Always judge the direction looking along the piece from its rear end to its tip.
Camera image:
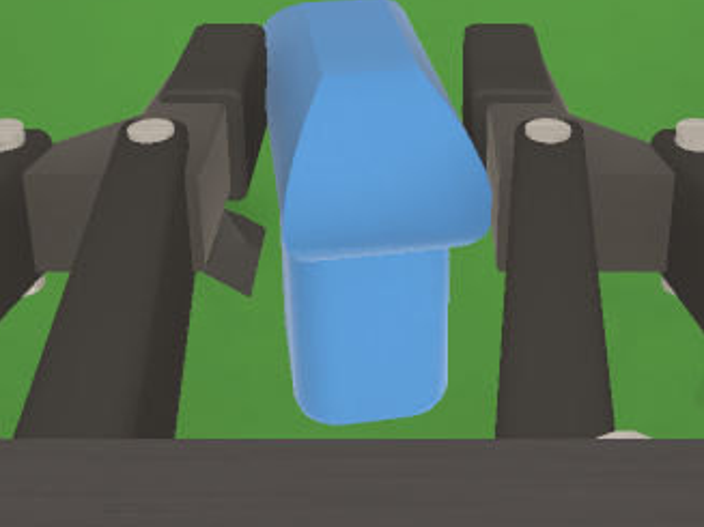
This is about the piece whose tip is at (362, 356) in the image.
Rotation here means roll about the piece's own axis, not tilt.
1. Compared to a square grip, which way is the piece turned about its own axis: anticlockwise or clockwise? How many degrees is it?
anticlockwise, 10 deg

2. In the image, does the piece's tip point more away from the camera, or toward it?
away
